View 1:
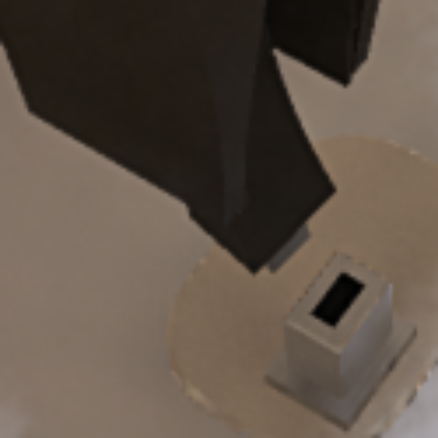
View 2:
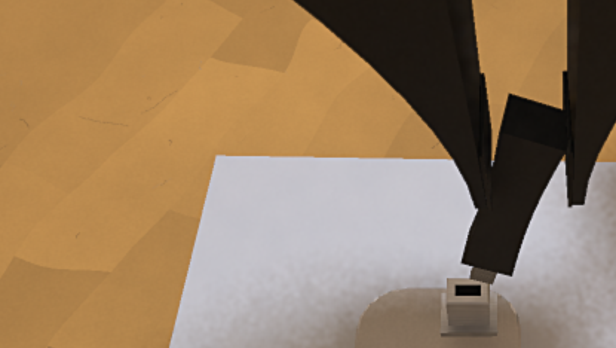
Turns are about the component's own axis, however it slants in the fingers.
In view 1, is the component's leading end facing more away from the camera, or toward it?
Away
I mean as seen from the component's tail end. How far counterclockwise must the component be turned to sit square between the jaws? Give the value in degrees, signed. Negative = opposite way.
11
